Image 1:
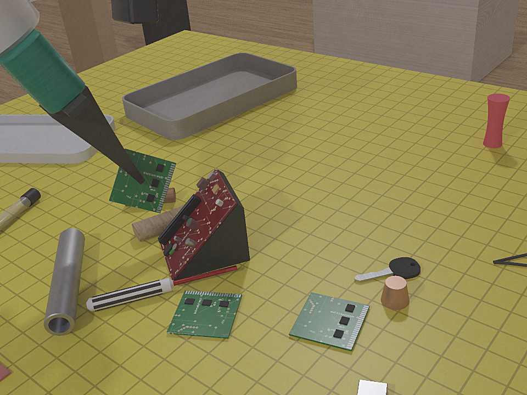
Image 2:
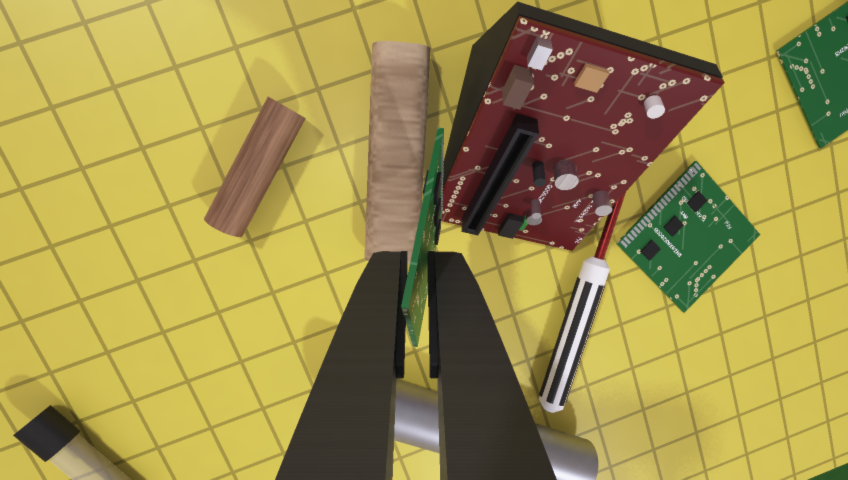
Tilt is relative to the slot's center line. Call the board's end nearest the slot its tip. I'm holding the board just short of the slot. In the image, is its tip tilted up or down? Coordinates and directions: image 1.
Up
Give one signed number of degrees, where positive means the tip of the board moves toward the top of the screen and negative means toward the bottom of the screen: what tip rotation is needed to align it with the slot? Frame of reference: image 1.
-14
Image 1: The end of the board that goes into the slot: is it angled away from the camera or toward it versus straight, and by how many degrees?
Toward the camera, 8°
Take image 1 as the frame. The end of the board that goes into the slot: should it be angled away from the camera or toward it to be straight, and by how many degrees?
Away from the camera, 8°
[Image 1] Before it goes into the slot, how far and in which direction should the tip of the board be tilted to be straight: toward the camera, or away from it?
8° away from the camera
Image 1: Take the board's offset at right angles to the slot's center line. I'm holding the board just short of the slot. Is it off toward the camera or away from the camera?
It's off away from the camera.
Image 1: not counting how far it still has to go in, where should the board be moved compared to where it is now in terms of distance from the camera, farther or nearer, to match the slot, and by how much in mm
nearer, 17.1 mm
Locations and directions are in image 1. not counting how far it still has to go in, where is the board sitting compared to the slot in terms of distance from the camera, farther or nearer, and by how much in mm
farther, 17.1 mm
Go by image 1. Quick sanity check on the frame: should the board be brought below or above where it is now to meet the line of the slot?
Below
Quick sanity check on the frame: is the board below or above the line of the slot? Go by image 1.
Above
